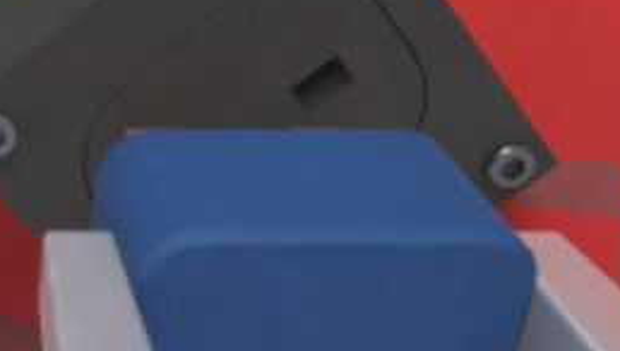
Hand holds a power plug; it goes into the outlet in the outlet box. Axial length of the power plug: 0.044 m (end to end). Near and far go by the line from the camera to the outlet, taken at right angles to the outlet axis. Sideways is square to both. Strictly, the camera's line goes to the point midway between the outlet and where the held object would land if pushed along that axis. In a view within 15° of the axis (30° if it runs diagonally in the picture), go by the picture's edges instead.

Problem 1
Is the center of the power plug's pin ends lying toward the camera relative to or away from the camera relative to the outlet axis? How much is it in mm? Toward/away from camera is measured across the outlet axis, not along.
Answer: Toward, 3 mm
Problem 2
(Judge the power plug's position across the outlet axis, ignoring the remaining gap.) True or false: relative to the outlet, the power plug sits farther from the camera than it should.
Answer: False
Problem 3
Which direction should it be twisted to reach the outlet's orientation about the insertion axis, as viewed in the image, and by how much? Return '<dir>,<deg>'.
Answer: counterclockwise,41.5
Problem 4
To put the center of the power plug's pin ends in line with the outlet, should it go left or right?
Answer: Right
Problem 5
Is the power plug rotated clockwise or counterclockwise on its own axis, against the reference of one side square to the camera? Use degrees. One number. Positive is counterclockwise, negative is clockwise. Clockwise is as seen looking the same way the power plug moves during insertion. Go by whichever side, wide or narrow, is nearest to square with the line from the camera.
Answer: -33.3
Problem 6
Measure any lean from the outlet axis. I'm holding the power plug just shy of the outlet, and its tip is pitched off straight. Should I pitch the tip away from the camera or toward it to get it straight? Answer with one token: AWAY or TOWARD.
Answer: TOWARD
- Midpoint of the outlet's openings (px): (253, 135)
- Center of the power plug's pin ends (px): (228, 141)
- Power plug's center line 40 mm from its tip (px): (320, 300)
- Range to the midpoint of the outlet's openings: 18.8 cm
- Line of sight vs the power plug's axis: 29.2°
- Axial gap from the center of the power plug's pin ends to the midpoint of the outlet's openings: 3 mm
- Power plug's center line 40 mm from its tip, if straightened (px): (337, 302)
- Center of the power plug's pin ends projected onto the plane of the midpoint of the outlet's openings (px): (221, 130)
